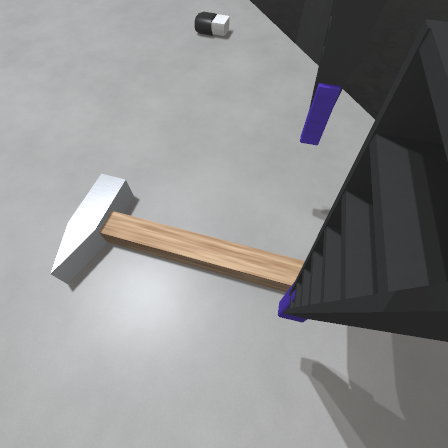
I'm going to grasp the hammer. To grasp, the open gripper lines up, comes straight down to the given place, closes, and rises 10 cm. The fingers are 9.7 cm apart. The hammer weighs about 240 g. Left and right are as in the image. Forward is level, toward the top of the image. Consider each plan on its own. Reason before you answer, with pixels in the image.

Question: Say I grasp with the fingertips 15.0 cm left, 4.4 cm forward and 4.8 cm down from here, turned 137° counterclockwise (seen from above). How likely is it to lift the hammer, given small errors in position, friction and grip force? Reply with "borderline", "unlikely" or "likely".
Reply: Open fingertips: (10, 226) and (137, 168)
Their height above the table: 1.4 cm
Way in: clear.
The fingers overlap it by 0.6 cm from their tips.
They meet a corner or a slope.
That's too steep for friction to hold.
Answer: unlikely

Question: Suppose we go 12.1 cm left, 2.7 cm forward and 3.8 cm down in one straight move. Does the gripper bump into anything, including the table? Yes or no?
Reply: Path of the gripper's tip: (301, 209) to (106, 206)
Height above the table: 6.2 cm to 2.5 cm
Nothing is in the way.
Answer: No

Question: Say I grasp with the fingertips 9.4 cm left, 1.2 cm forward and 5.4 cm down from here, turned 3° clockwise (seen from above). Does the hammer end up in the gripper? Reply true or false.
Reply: Open fingertips: (115, 303) and (172, 185)
Their height above the table: 0.8 cm
Way in: clear.
The fingers overlap it by 0.7 cm from their tips.
Width at the pads: 1.8 cm
Once gripped, the pads press on it head-on.
Weight: about 240 g
Center of mass: (110, 222), 3.0 cm horizontally from the middle of where it's gripped
The pads can hold that.
Answer: true
